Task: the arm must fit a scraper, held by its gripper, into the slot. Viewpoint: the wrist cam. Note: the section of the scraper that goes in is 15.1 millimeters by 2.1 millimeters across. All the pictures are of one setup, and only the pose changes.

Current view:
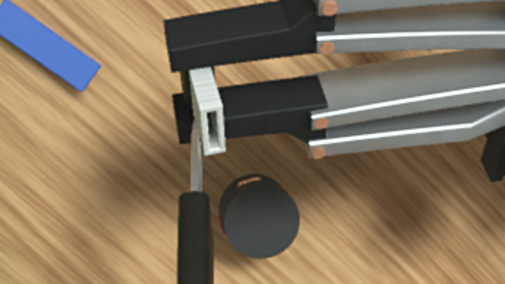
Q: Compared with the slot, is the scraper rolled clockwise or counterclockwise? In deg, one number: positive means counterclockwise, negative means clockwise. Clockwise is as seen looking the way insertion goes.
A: 0
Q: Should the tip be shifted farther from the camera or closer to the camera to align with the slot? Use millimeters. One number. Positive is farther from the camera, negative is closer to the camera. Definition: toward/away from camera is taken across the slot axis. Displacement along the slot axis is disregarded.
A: 2
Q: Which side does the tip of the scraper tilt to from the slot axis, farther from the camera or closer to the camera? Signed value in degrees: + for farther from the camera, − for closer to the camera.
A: 2
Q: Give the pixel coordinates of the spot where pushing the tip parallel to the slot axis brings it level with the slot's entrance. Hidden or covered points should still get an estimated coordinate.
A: (196, 131)

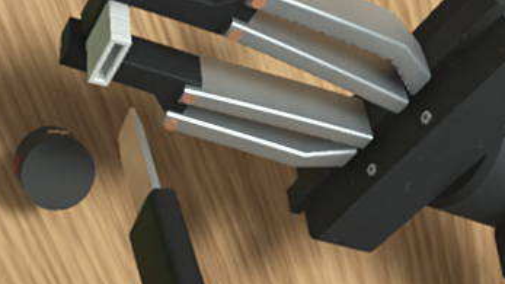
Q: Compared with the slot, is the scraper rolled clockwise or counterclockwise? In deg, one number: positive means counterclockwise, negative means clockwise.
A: 8
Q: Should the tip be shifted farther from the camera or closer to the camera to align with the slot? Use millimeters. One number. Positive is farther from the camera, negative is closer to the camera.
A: 2
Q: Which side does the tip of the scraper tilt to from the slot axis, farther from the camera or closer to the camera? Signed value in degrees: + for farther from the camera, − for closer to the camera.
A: -4
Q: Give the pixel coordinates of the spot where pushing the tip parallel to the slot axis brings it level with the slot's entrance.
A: (120, 56)

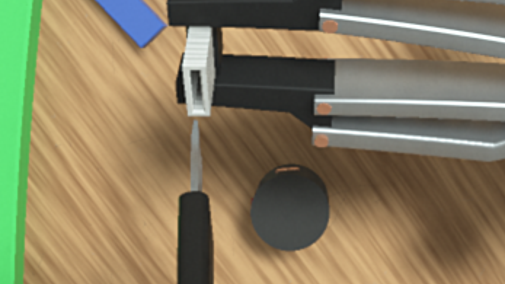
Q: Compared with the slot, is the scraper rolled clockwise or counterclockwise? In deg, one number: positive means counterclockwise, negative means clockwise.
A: 0
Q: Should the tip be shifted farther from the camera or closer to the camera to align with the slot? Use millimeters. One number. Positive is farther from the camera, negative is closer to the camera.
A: -12
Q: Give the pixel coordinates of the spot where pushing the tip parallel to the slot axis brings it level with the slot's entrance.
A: (199, 122)

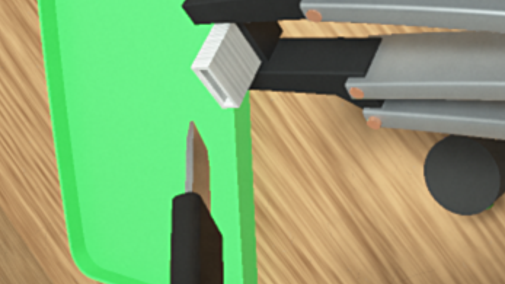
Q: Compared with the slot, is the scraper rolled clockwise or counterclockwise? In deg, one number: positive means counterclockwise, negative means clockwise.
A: -10
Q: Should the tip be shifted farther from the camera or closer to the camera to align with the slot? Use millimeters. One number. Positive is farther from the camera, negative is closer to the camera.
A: -2
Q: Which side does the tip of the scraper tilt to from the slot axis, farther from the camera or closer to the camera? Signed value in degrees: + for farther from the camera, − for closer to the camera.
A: 20
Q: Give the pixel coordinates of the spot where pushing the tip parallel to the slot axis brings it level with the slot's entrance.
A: (219, 93)

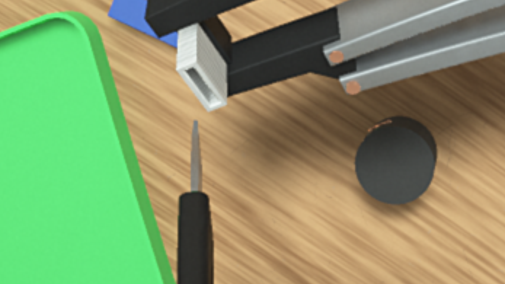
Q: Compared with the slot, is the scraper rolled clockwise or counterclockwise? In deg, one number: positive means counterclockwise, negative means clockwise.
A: -25
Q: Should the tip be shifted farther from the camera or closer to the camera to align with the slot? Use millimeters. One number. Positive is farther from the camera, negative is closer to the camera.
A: -9
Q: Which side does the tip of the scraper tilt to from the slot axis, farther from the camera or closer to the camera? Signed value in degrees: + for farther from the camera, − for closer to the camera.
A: 0
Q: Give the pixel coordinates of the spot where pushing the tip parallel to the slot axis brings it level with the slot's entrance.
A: (197, 109)

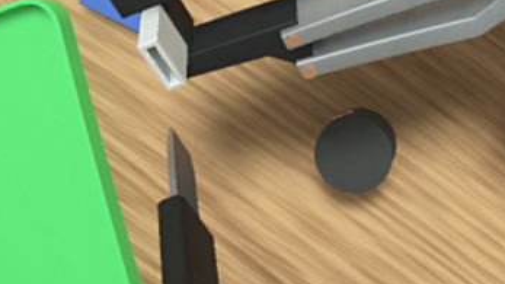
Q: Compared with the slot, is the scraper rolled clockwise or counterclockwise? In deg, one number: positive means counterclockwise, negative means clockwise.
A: -2
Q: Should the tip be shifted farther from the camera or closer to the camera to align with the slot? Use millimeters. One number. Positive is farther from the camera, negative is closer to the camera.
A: -10
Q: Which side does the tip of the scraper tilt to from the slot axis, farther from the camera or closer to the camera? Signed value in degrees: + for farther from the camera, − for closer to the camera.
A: 2
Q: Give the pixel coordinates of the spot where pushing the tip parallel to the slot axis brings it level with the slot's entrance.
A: (181, 91)

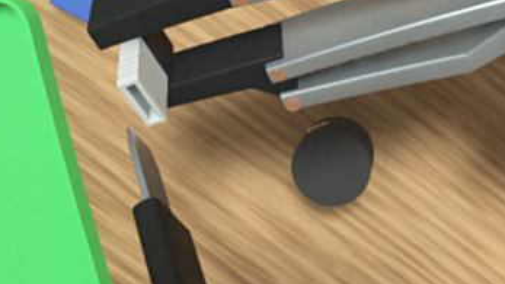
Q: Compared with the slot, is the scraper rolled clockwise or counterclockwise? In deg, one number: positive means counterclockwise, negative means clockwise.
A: 2
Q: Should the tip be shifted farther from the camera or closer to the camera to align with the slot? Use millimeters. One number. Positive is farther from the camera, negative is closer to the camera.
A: -6
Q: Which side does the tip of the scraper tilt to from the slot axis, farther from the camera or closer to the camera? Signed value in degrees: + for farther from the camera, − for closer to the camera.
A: 3
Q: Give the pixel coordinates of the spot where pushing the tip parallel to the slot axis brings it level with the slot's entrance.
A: (139, 116)
